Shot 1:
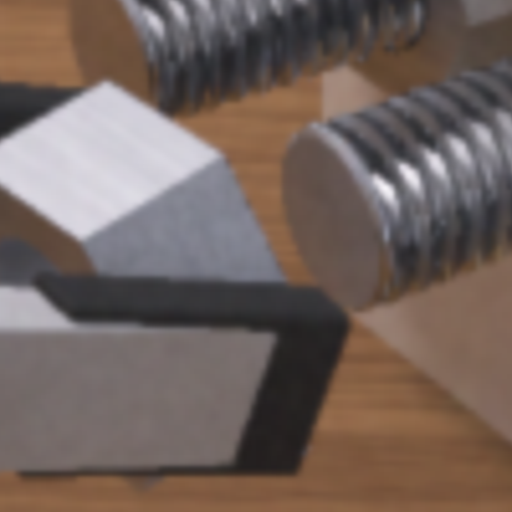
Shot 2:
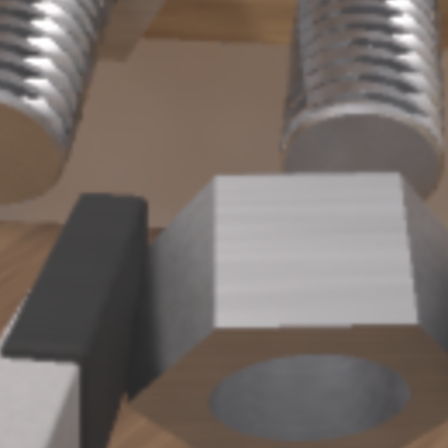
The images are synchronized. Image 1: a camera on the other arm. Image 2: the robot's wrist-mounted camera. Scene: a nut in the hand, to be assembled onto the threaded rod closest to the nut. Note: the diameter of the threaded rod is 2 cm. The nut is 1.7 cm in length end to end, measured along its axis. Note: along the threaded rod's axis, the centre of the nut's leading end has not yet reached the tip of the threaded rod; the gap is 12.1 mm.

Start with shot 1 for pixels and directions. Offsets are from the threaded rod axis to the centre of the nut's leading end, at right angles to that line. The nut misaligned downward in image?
No
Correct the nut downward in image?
Yes
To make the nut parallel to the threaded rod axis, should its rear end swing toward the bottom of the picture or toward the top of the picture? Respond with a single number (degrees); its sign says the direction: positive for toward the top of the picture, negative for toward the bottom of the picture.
11.1
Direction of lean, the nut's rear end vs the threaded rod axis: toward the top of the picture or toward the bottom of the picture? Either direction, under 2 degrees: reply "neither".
Down
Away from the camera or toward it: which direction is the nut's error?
Away from the camera.
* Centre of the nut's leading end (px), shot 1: (192, 245)
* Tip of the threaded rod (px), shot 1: (329, 222)
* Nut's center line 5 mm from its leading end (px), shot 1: (153, 269)
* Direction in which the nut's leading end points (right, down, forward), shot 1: [0.76, -0.48, 0.43]
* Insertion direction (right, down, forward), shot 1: [0.84, -0.31, 0.44]
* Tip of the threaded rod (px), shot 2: (361, 169)
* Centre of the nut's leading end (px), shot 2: (301, 255)
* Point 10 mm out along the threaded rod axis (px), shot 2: (359, 234)
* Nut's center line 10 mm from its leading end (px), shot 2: (306, 337)
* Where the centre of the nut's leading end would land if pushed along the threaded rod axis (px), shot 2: (308, 176)
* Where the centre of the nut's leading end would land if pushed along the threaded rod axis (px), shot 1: (295, 209)
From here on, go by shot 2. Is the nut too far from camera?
Yes
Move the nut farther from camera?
No
